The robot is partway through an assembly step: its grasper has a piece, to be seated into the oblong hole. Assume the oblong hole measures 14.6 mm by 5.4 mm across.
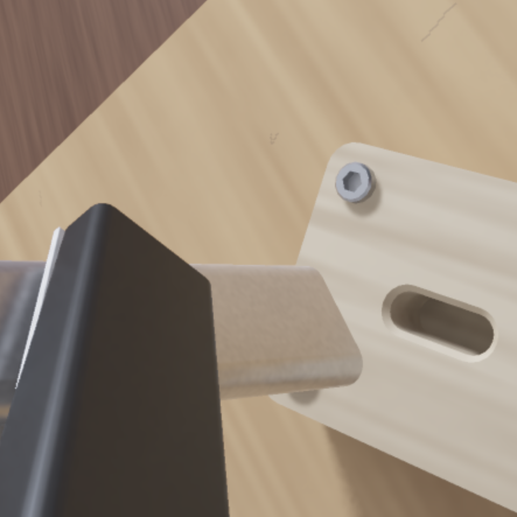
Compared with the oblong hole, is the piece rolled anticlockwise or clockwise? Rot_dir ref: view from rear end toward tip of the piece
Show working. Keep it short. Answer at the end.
Across its tip, its midline runs from (301, 274) to (353, 378)
Matched to the oblong hole, that would run from (282, 306) to (375, 345)
So it's rolled about 41° clockwise
Final answer: Clockwise
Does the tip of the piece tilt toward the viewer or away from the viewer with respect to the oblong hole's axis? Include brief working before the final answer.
If it were straight, the piece would be seen about 28° from end-on
It's seen about 36° from end-on
Its rear end leans 36 - 28 = 8° away from the viewer, so its tip points toward the viewer
Final answer: Toward
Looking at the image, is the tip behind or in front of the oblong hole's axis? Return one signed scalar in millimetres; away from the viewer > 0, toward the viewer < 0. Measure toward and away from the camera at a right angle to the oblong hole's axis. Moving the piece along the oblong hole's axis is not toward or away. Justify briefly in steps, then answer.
Tip at (327, 325), oblong hole at (437, 322)
Gap along the axis ≈ 27.2 mm
Pushed straight in, it lands at (427, 337)
Its miss has a component of 8.5 px away from the viewer
Scale that way ≈ 7.35 px/mm
Offset = 8.5 / 7.35 = 1.2 mm
Final answer: +1.2
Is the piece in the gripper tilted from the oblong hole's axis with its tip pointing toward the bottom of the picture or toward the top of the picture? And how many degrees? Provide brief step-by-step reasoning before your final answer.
Tip at (327, 325)
30 mm back along its center line: (129, 334)
If it were straight, that would be at (164, 305)
The difference has a component of 34.1 px toward the bottom of the picture
At about 11.17 px/mm, that's 34.1 / 11.17 = 3.1 mm
Its rear end leans asin(3.1 / 30) = 6° that way, so its tip points toward the top of the picture
Final answer: 6° up
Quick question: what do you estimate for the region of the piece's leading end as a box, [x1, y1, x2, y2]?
[295, 272, 360, 380]
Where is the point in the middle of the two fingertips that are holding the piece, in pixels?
(87, 293)
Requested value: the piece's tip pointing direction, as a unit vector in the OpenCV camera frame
[0.72, 0.03, 0.69]
